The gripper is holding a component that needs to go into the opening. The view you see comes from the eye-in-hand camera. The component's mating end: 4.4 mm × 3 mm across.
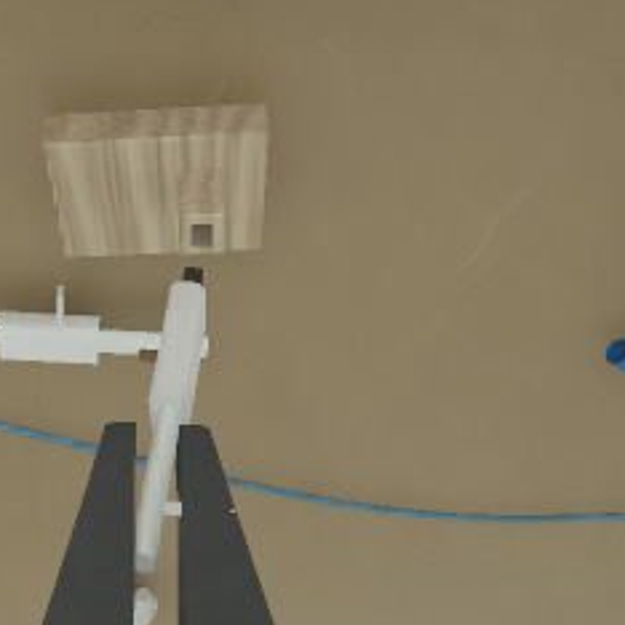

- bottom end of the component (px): (194, 276)
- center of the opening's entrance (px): (201, 236)
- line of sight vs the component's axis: 47.4°
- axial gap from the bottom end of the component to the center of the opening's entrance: 6.2 mm
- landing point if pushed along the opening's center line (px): (193, 249)
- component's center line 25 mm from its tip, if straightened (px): (198, 402)
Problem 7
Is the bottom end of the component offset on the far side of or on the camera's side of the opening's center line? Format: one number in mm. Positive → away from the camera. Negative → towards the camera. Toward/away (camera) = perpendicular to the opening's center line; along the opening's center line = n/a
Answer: 2.8
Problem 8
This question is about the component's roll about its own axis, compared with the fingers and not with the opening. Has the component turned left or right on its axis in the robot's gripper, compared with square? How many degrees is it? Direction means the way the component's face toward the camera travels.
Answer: Can't tell exactly from this view: somewhere between 16.0° left and 15.0° right. A closer look or another angle would help.
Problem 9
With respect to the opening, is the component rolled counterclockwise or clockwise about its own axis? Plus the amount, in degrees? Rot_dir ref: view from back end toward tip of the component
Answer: Unclear from this view: somewhere between 20.0° clockwise and 11.0° counterclockwise. A closer look or another angle would help.
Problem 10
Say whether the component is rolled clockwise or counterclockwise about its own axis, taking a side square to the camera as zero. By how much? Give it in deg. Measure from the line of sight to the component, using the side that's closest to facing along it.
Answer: Unclear from this view: probably between 12.0° clockwise and 19.0° counterclockwise. I'd look again from closer, or from another side.
